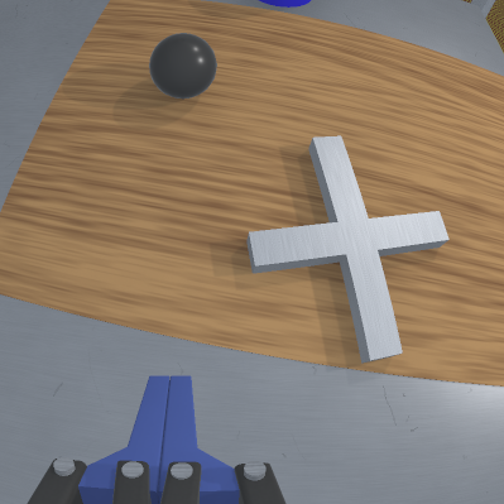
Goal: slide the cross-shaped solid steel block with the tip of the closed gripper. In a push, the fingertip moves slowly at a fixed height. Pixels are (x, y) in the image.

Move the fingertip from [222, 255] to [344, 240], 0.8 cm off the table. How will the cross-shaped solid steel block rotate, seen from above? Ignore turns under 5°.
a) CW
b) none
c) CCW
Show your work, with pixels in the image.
In the image, it goes mostly right.
The center of mass is at [354, 240].
The push's line passes through the center of mass.
Pushing right, through the center of mass, slides it with almost no turn.
Answer: b
